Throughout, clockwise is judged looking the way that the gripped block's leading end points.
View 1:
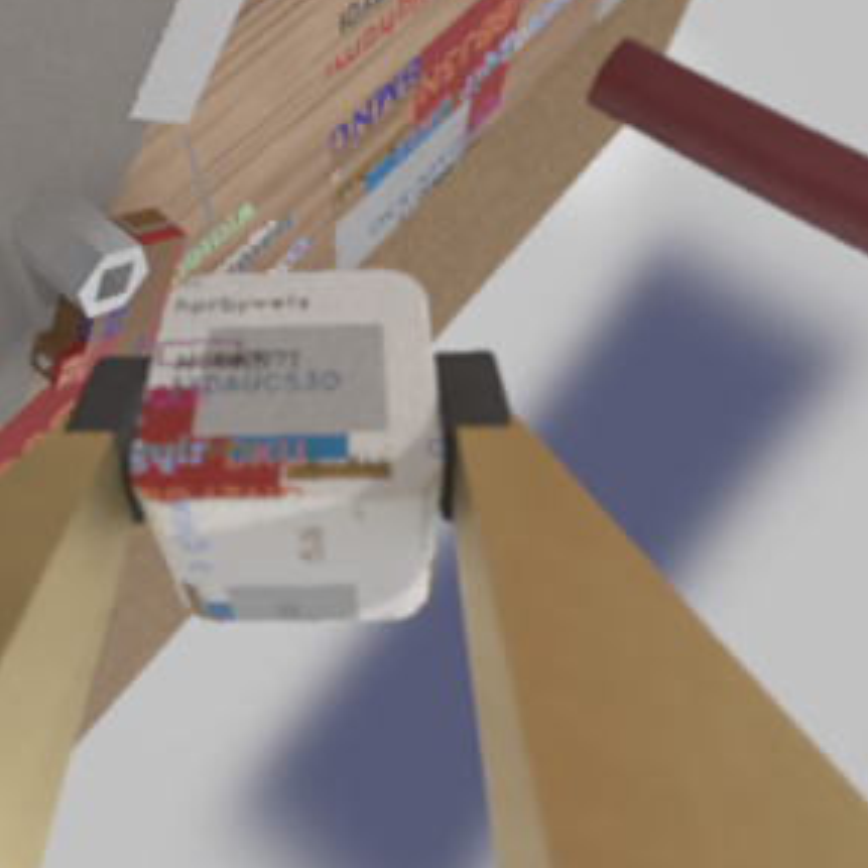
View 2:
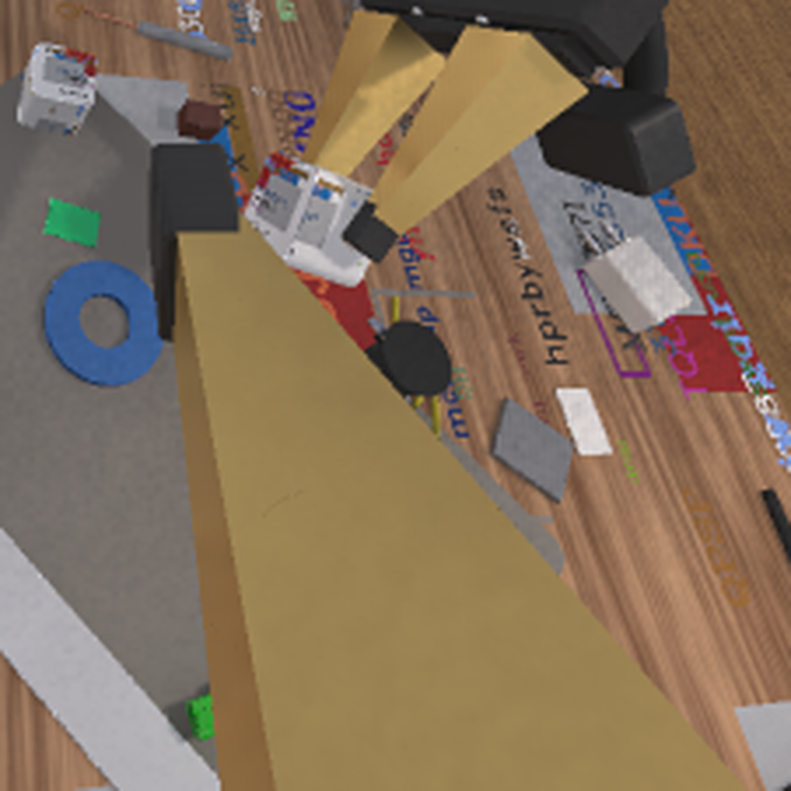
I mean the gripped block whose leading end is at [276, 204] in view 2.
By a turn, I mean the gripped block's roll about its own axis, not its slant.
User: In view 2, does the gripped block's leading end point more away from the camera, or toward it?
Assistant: Toward

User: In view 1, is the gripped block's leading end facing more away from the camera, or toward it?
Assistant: Away
